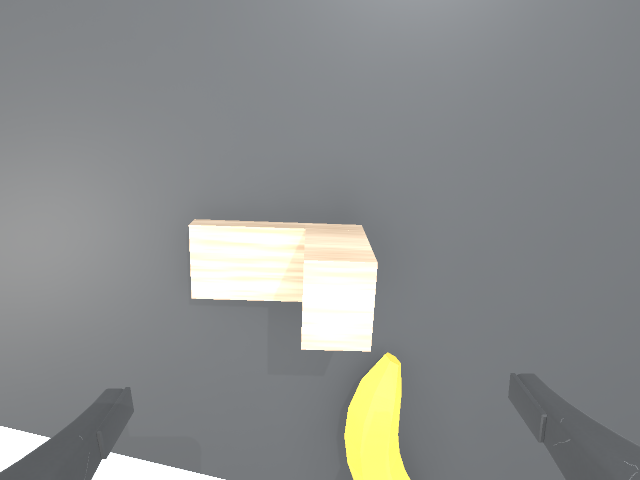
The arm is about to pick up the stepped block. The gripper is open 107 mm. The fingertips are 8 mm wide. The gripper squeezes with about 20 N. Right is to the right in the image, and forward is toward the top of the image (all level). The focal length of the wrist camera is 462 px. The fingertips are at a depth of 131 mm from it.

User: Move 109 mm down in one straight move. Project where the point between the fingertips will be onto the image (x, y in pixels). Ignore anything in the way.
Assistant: [317, 266]

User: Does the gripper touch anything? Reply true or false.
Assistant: true

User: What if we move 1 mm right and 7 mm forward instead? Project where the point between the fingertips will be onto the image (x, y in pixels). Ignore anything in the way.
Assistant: [324, 370]

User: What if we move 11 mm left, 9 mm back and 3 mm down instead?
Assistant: [283, 413]

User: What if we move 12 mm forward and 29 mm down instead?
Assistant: [319, 308]

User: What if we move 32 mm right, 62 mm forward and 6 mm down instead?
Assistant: [445, 169]

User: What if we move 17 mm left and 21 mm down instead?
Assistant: [269, 354]

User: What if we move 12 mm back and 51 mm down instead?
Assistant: [318, 342]

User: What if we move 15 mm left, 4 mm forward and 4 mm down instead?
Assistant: [269, 370]

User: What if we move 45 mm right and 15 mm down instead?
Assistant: [460, 361]
